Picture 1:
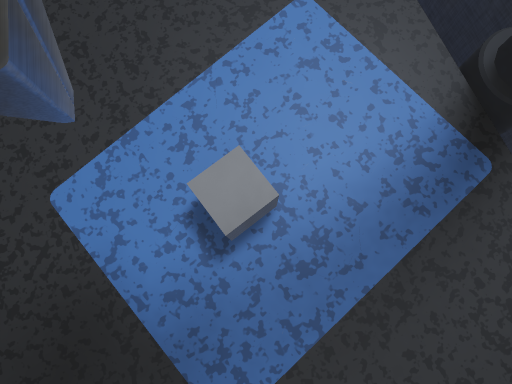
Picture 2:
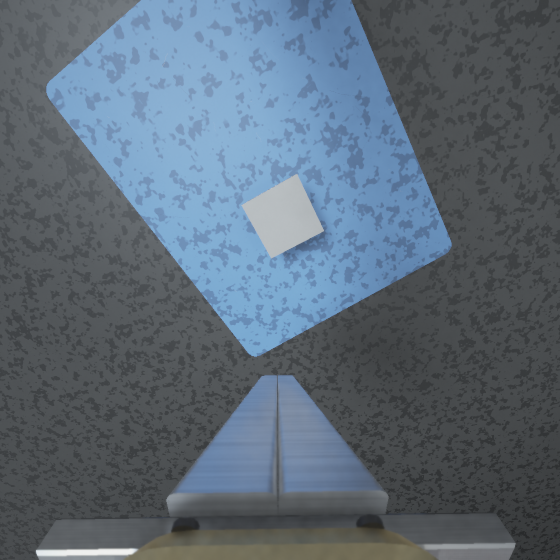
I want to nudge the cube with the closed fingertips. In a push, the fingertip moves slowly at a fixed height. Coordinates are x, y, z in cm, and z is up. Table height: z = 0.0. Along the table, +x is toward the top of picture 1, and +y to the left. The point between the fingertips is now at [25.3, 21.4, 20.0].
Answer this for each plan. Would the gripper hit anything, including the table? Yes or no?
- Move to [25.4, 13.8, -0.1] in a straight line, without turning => Yes
